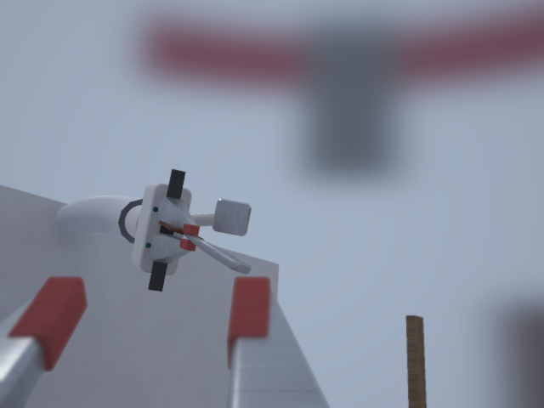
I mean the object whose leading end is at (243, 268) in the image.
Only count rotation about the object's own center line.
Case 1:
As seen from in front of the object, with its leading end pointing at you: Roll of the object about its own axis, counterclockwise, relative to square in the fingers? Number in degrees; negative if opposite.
-9

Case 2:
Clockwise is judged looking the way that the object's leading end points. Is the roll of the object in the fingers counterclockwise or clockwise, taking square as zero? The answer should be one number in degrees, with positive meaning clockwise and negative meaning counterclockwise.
-9

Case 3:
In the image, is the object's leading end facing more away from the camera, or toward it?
toward

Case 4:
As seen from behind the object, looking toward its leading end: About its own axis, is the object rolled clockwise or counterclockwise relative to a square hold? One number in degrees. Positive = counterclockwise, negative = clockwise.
9
